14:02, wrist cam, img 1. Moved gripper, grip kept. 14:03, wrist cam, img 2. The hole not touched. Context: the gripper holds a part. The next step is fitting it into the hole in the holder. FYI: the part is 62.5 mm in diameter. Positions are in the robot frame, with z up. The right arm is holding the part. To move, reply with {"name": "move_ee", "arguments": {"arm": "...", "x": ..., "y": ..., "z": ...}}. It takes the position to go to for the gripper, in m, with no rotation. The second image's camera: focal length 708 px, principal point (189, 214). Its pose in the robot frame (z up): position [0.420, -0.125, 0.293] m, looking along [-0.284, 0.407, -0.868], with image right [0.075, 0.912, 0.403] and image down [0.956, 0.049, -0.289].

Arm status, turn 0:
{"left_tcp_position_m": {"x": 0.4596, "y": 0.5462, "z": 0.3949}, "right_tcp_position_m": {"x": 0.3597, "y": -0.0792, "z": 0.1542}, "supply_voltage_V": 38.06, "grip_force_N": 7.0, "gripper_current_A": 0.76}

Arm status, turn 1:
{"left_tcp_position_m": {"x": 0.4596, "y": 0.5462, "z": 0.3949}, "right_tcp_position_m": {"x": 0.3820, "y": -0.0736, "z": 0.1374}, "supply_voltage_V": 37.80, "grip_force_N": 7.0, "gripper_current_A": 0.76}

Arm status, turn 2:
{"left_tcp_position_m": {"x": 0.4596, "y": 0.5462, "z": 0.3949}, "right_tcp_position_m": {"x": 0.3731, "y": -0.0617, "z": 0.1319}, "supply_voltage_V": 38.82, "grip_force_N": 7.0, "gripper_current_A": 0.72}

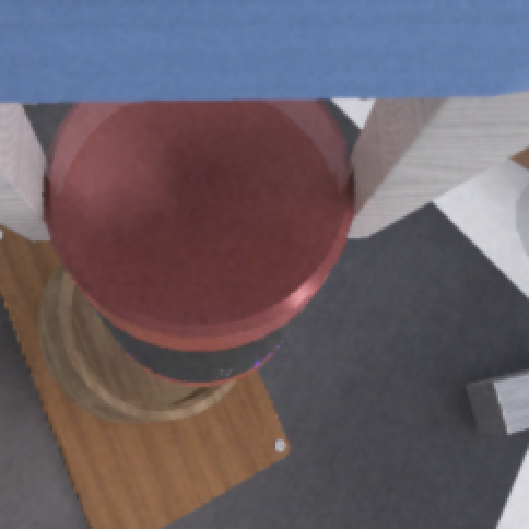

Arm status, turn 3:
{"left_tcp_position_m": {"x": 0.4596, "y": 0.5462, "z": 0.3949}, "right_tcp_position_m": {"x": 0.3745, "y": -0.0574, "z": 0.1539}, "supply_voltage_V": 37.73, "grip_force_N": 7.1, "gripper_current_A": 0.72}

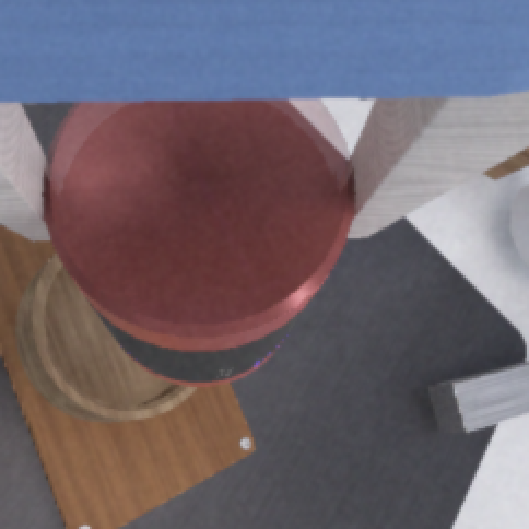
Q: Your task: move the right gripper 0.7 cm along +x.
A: {"name": "move_ee", "arguments": {"arm": "right", "x": 0.3815, "y": -0.0574, "z": 0.1539}}
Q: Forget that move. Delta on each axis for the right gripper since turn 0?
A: {"x": 0.0148, "y": 0.0218, "z": -0.0003}
